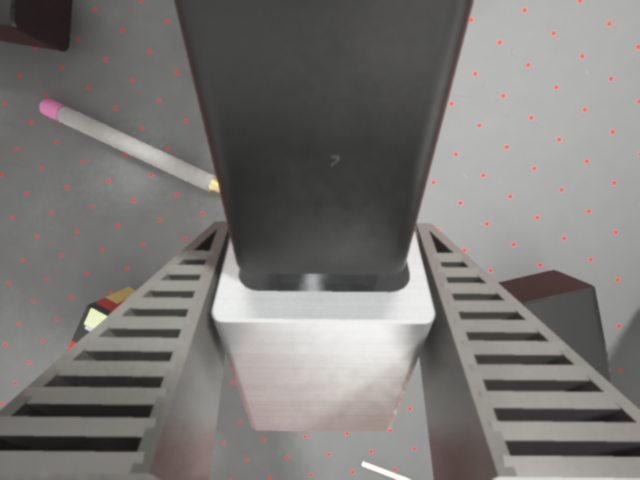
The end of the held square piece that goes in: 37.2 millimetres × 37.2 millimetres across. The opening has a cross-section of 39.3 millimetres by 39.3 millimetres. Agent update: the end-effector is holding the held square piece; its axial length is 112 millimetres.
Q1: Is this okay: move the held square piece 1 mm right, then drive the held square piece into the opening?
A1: Yes. It's already straight, so go ahead.
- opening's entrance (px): (324, 230)
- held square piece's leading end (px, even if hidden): (321, 218)
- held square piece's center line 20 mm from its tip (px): (322, 147)
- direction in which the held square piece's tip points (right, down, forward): [0.00, 0.70, 0.71]
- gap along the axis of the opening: 4 mm
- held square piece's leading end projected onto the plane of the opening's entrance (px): (321, 230)
